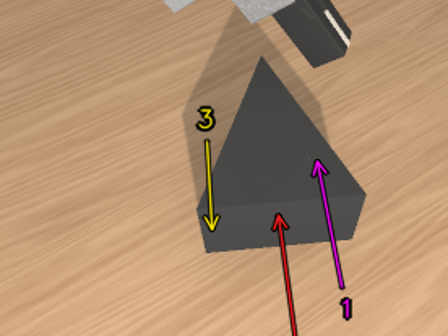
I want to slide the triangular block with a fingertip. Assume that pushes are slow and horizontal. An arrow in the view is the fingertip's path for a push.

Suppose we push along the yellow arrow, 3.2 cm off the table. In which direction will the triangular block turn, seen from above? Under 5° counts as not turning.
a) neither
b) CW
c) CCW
c
